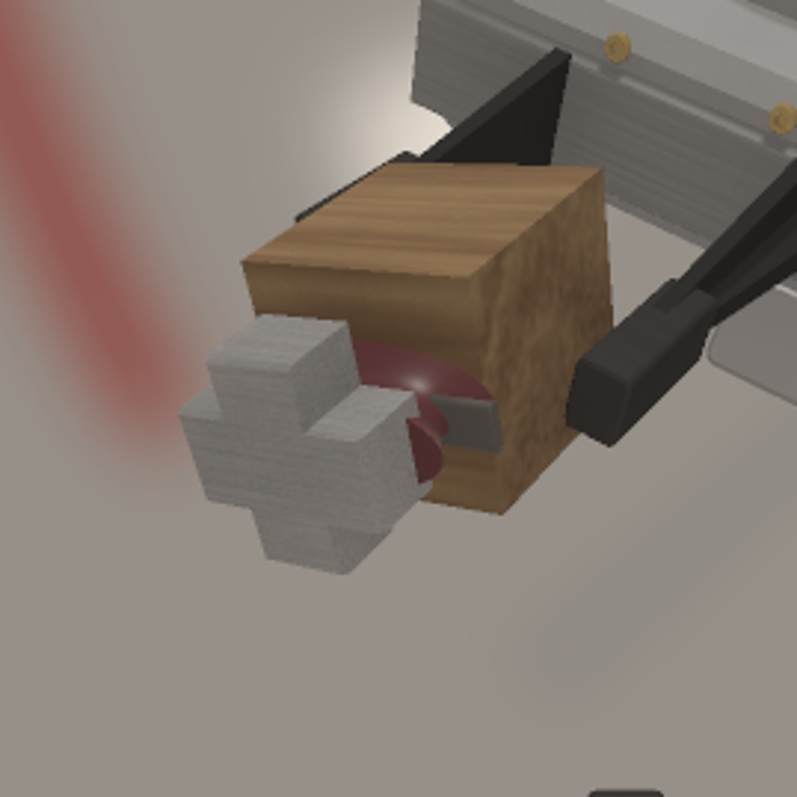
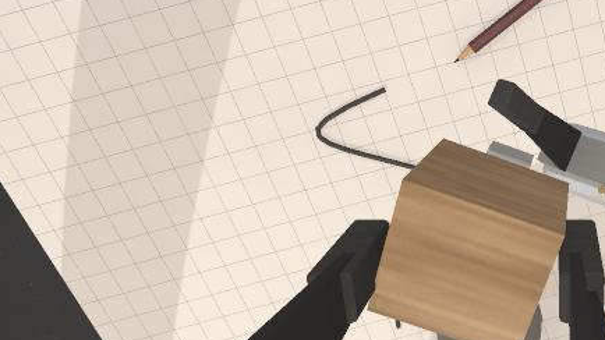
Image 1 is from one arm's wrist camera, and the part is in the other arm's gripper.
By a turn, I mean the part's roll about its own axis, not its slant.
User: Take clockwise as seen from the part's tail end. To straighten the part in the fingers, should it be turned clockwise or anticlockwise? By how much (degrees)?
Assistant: anticlockwise, 20°
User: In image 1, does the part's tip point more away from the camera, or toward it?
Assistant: toward
